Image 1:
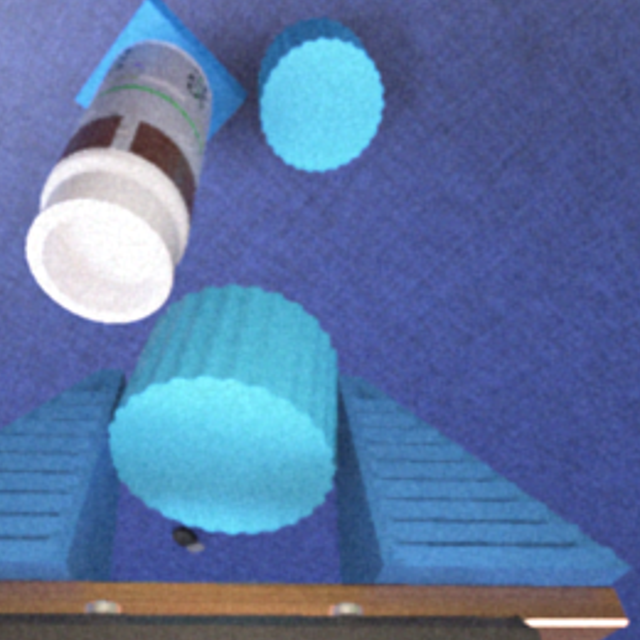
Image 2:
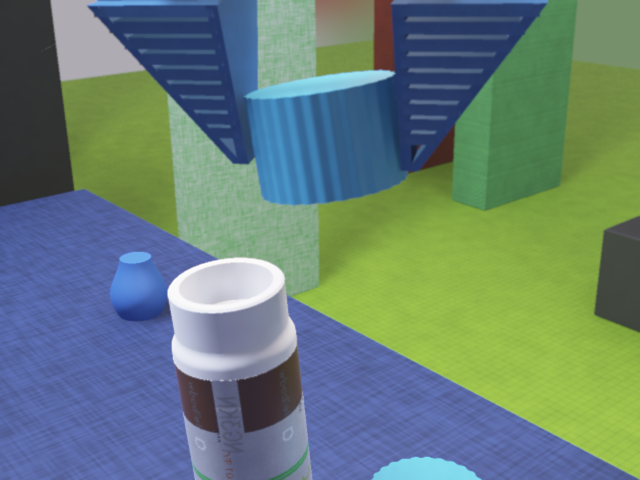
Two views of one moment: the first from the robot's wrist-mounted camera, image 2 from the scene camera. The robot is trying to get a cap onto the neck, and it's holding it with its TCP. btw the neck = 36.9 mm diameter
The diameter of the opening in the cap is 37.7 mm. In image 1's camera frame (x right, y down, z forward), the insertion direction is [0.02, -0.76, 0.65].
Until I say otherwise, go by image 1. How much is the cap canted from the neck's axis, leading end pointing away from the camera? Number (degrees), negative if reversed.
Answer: 5

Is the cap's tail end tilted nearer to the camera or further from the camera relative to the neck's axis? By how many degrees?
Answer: nearer, 5°

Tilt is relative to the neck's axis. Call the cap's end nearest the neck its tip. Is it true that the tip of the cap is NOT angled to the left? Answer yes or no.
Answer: yes

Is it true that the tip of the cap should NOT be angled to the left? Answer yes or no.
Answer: no
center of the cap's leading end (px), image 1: (241, 369)
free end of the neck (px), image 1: (100, 268)
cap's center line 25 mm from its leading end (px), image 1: (223, 450)
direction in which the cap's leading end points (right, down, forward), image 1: [0.12, -0.68, 0.73]
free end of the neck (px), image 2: (226, 282)
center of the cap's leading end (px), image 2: (334, 184)
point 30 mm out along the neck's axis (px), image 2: (213, 193)
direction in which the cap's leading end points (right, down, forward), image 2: [0.15, 0.95, 0.29]
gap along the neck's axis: 33 mm
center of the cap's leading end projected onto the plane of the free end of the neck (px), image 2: (343, 287)
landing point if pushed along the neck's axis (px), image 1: (247, 278)

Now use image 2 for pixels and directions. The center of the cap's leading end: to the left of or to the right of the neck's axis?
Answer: right

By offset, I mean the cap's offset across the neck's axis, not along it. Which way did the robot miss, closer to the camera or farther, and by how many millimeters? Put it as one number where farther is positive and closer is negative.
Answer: -13 mm
